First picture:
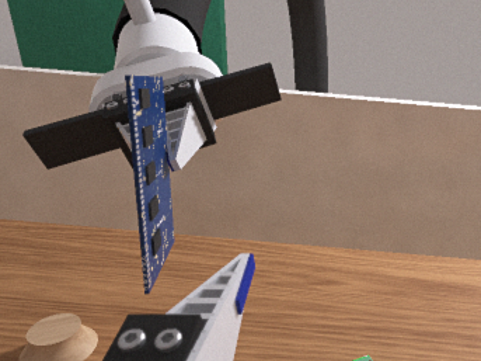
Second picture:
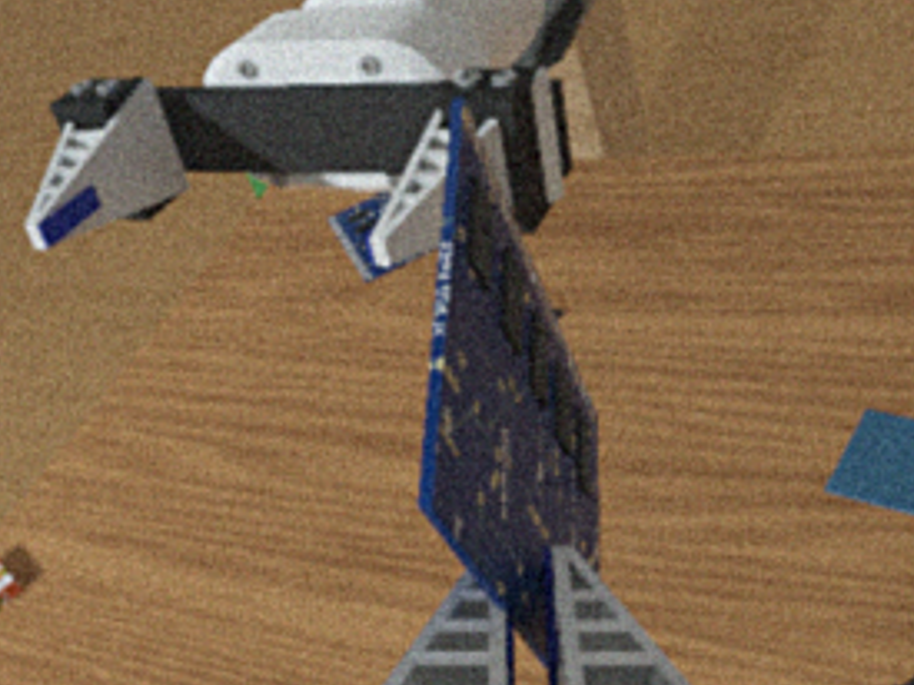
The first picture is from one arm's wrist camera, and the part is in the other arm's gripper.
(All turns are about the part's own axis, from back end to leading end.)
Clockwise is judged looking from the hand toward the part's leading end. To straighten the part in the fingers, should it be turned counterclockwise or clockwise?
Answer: clockwise
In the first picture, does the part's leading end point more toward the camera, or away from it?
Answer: toward
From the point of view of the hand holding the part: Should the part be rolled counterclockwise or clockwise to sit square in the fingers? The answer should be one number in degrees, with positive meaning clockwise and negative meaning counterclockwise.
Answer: +17
